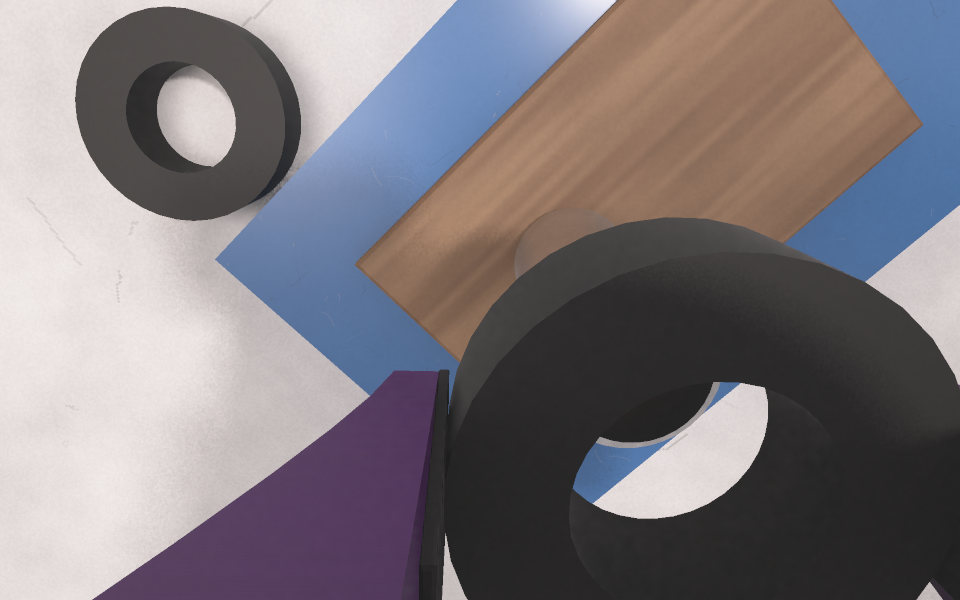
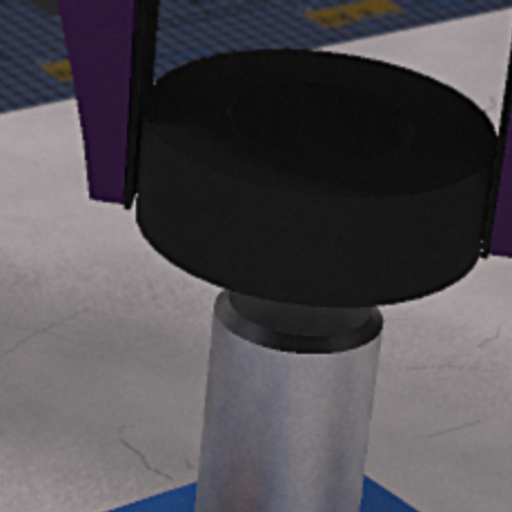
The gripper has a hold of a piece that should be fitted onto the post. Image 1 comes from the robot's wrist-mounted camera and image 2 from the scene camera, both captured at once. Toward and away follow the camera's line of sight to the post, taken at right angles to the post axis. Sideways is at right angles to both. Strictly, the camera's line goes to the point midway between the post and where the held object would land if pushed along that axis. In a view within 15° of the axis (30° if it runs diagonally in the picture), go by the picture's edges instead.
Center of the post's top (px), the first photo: (637, 373)
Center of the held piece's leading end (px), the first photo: (658, 424)
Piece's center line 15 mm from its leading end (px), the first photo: (699, 496)
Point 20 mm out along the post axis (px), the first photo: (683, 448)
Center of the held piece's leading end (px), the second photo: (308, 228)
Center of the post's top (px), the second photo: (300, 301)
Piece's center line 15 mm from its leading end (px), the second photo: (319, 132)
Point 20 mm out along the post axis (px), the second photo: (314, 176)
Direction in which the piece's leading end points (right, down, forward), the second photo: [-0.10, 0.80, 0.59]
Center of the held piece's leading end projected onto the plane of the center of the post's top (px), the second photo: (301, 295)
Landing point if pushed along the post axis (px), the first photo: (636, 386)

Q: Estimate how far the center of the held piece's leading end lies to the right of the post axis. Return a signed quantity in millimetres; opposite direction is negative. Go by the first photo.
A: -1.1

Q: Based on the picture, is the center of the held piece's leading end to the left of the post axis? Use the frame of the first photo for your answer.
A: Yes

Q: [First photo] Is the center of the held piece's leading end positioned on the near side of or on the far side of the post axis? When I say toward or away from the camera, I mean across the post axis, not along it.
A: Far side

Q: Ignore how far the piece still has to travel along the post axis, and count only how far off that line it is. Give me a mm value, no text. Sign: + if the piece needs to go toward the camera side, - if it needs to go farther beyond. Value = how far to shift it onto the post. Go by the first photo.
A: 1.7

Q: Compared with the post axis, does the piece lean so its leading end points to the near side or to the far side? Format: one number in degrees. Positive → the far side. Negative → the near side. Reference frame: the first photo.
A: 0.0

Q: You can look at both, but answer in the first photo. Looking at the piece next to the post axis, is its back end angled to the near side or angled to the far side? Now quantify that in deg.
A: 0.0°
